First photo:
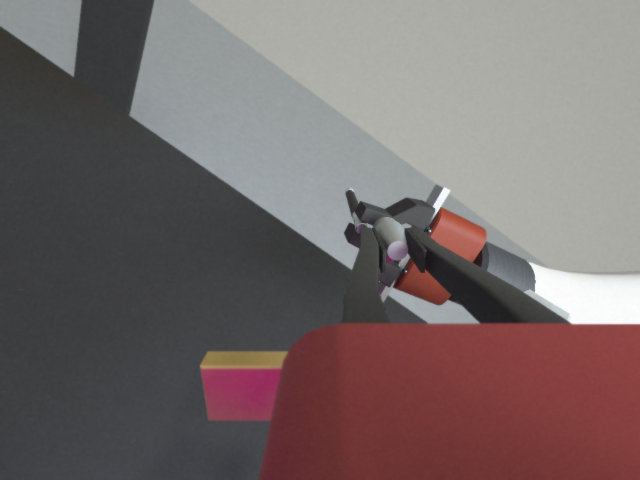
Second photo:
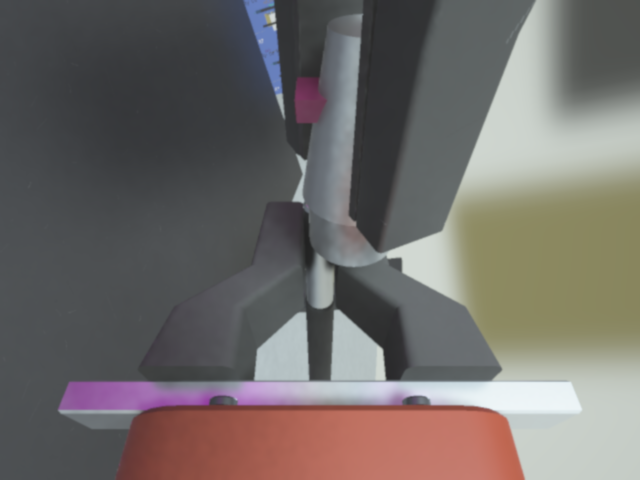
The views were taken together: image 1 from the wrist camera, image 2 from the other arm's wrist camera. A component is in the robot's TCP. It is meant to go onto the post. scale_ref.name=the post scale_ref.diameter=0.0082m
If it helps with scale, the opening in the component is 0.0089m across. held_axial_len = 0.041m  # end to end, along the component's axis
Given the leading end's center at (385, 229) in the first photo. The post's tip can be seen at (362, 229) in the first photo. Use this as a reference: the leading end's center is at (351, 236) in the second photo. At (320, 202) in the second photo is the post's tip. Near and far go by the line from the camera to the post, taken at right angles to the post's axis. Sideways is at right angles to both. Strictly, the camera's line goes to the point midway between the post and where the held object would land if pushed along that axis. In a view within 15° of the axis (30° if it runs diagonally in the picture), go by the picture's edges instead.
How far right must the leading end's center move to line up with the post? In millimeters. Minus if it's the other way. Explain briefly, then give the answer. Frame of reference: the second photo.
Leading end at (351, 236), post at (320, 202)
Gap along the axis ≈ 1.9 mm
Pushed straight on, it lands at (350, 242)
Its miss has a component of 31.9 px right
Scale that way ≈ 4.35 px/mm
Offset = 31.9 / 4.35 = 7.3 mm
Final answer: -7.3
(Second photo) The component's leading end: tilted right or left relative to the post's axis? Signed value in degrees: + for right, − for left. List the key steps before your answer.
Leading end at (351, 236)
10 mm back along its center line: (354, 199)
If it were straight, that would be at (354, 199)
The difference has a component of 0.0 px right
At about 5.14 px/mm, that's 0.0 / 5.14 = 0.0 mm
Its rear end leans asin(0.0 / 10) = 0° that way
Final answer: 0
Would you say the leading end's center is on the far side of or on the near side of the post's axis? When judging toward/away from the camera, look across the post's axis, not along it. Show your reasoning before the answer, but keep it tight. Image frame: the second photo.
The second photo: leading end at (351, 236), post at (320, 202)
The first photo: leading end at (385, 229), post at (362, 229)
Let g be the gap along the axis, d the offset away from the second photo's camera, and s the offset to the right in the second photo
s ≈ 7.3 mm
In the second photo it looks -7.2 mm out along the axis: 0.78 g + 0.63 d - 0.03 s = -7.2
In the first photo it looks 5.5 mm out along the axis: 0.3 g - 0.71 d - 0.63 s = 5.5
Solving: g = 1.9 mm, d = -13.4 mm
Final answer: near side
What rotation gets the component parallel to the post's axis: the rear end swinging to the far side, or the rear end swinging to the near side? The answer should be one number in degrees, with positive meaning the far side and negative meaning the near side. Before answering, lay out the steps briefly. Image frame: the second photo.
If it were straight, the component would be seen about 46° from end-on
It's seen about 46° from end-on
Its rear end leans 46 - 46 = 0°
Final answer: 0
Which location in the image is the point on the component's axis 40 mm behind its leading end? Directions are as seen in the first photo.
(397, 250)
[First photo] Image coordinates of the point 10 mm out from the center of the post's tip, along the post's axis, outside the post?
(363, 233)
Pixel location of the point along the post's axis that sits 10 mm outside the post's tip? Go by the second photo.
(320, 167)
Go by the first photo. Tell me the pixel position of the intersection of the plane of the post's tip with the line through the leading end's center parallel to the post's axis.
(384, 228)
